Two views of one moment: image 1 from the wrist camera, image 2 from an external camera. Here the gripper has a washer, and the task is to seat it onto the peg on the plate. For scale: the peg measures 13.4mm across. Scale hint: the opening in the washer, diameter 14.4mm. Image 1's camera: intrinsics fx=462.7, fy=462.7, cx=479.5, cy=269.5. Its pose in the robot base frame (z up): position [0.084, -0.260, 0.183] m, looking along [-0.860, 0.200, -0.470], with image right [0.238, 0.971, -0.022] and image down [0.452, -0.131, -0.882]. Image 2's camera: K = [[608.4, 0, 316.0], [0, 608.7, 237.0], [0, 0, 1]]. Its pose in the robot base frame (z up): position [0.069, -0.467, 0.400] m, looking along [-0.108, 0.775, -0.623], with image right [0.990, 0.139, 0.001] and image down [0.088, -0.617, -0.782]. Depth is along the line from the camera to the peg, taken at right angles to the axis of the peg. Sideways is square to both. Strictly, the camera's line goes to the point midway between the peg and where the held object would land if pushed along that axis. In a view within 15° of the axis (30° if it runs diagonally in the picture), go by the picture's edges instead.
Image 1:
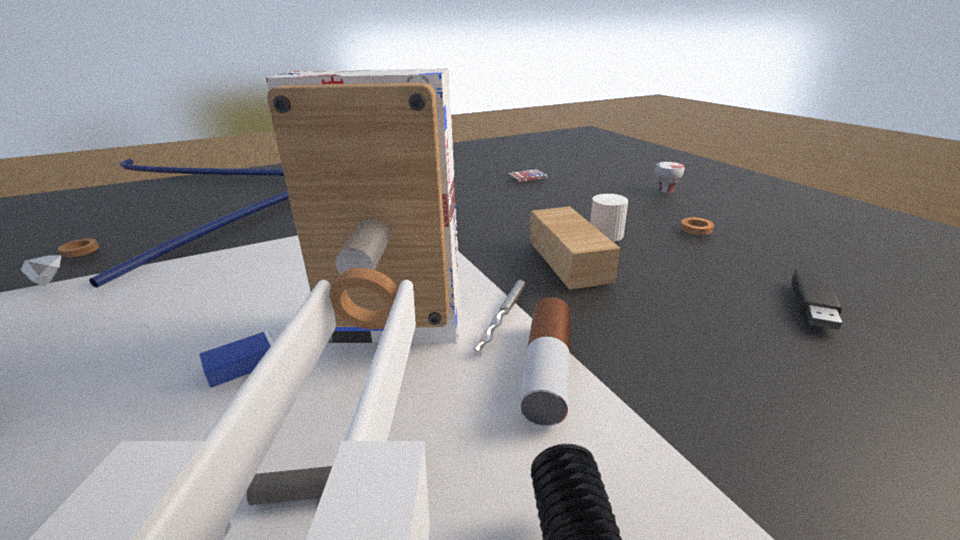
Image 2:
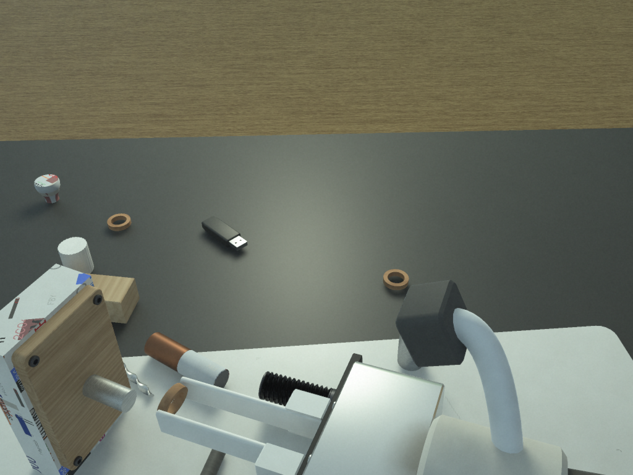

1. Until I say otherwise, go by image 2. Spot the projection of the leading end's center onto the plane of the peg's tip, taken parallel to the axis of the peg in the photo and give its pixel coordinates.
(140, 387)
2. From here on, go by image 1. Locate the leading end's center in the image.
(368, 294)
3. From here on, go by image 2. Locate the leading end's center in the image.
(169, 399)
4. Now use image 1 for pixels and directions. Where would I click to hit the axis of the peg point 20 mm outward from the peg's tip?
(336, 294)
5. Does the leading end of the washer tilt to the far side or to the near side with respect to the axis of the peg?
near side
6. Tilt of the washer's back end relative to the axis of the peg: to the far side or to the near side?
far side
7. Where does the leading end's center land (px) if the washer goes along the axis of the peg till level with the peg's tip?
(383, 264)
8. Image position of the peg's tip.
(354, 265)
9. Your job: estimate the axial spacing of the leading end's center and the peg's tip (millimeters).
20.3
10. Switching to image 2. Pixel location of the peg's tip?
(129, 401)
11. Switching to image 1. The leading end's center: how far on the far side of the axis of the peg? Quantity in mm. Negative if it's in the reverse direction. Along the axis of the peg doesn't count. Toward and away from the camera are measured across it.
-5.9
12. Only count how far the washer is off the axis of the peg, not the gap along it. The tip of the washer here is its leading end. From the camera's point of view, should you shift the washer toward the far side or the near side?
The far side
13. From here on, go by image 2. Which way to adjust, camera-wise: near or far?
Near.
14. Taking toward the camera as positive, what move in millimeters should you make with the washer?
4.5 mm
